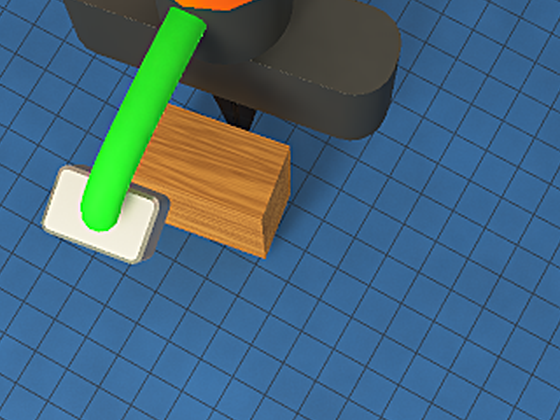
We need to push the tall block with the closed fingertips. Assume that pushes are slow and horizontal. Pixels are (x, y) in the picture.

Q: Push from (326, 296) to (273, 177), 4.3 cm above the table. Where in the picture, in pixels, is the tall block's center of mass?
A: (208, 181)

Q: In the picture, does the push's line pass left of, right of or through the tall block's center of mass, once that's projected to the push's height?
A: Right of it

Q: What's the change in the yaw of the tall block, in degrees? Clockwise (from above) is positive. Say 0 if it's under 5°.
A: -17
